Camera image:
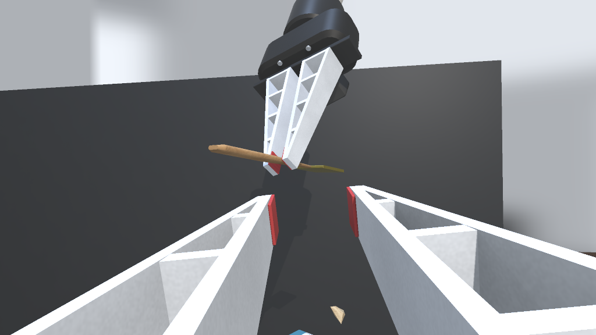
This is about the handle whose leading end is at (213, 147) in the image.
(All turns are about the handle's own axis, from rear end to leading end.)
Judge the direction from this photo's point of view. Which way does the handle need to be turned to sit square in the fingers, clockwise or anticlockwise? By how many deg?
15° anticlockwise
